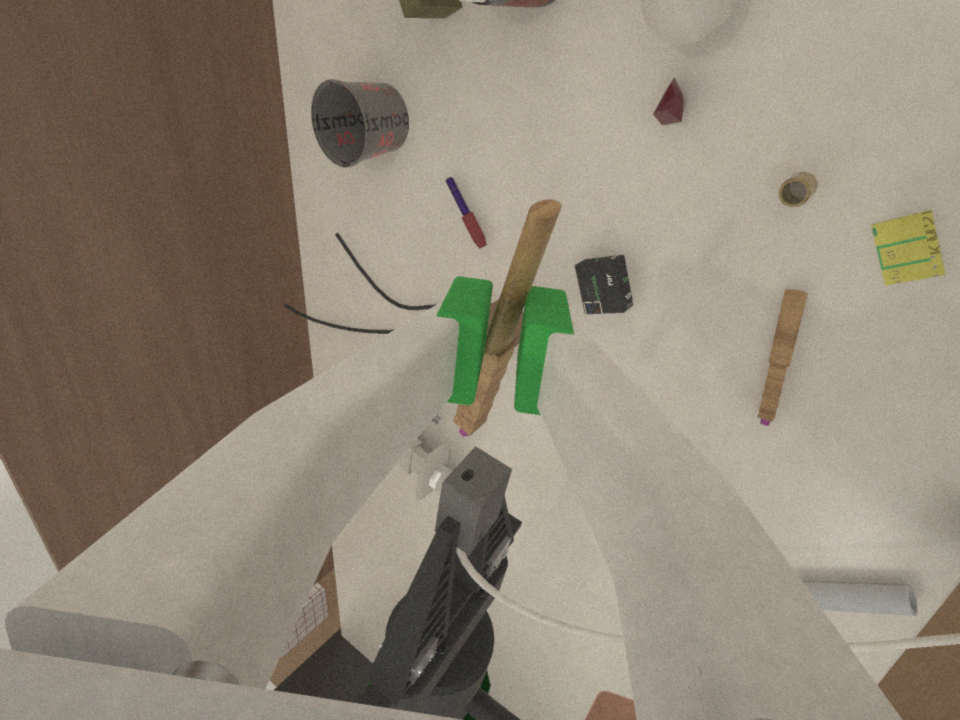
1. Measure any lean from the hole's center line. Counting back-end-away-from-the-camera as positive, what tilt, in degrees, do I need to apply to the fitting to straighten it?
2.6 degrees
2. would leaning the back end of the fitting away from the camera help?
yes
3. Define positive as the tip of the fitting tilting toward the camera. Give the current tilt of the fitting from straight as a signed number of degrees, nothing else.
-2.6
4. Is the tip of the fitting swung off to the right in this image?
No.
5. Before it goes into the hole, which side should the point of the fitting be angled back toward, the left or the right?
It should be angled back toward the right.
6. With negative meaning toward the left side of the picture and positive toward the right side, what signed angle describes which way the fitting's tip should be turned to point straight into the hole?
+5.6°
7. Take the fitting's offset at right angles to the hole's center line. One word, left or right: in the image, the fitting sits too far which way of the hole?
left
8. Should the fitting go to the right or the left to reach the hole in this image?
The right
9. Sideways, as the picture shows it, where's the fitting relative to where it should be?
Too far left
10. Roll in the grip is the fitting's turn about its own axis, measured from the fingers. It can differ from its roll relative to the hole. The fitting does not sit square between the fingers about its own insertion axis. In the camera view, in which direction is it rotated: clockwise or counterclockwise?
Clockwise
